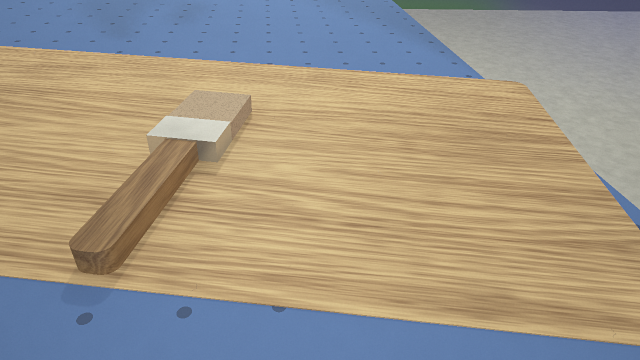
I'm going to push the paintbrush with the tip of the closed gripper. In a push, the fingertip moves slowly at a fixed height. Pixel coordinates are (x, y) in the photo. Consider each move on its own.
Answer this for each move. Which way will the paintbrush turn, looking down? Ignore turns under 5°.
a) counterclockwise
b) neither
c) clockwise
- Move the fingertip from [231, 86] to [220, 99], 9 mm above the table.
b
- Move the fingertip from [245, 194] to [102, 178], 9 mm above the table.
c
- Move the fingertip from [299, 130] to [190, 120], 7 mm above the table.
a
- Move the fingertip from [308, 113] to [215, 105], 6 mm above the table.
a
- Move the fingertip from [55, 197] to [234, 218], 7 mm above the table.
a
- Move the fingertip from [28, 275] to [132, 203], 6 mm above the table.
a
